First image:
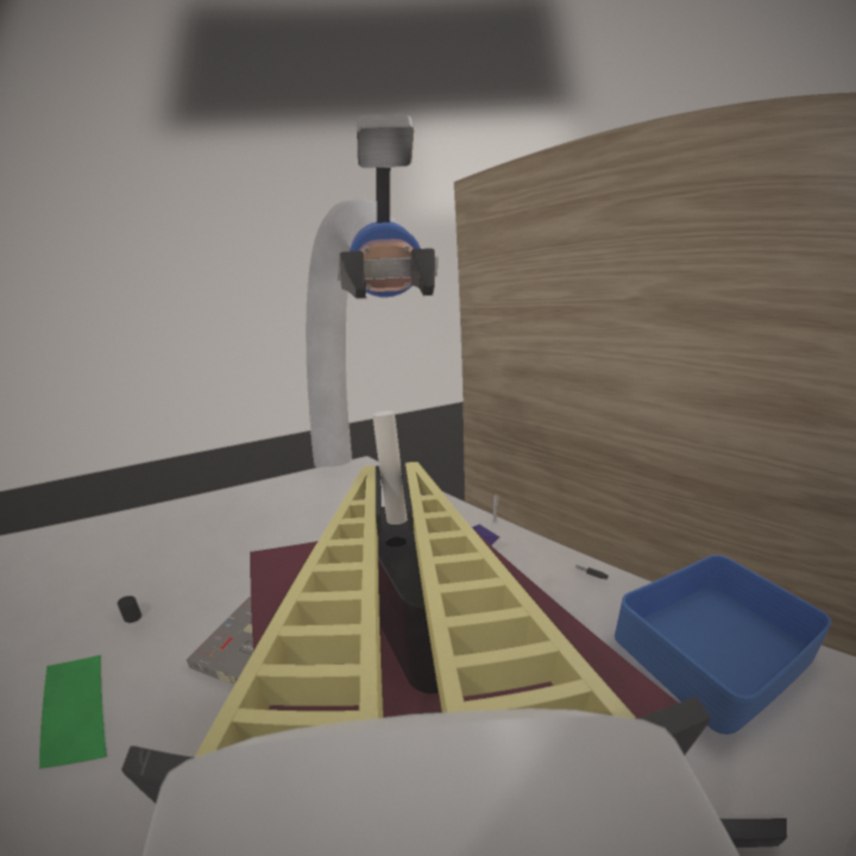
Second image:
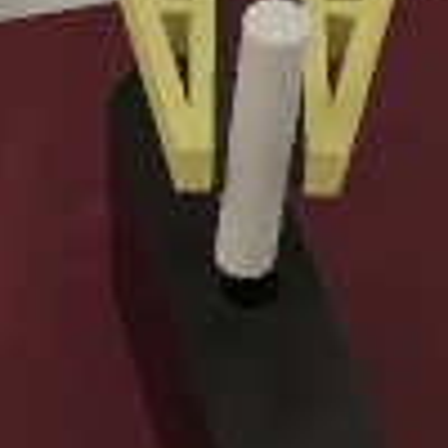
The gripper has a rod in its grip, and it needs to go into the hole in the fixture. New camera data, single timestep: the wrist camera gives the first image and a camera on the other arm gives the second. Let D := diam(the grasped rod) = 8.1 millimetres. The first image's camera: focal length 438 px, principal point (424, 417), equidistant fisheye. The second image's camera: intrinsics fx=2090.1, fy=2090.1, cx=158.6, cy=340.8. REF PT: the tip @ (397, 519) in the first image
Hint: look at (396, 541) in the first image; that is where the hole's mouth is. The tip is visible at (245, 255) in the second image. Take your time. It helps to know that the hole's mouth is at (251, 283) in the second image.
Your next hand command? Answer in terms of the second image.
Swing the rod's top 3° left, pivoting on its tip. Shift the rod 1.1 mm right and 2.1 mm away from the camera. Then push it straight in.
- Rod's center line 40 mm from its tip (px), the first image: (384, 423)
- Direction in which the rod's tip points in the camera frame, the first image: [0.10, 0.97, 0.22]
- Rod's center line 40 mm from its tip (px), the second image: (274, 44)
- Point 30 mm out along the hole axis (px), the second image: (260, 137)
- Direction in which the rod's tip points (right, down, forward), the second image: [-0.06, 0.61, 0.79]
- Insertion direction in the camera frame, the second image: [0.00, 0.61, 0.79]
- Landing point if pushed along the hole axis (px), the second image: (242, 295)
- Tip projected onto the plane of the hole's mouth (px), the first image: (398, 538)
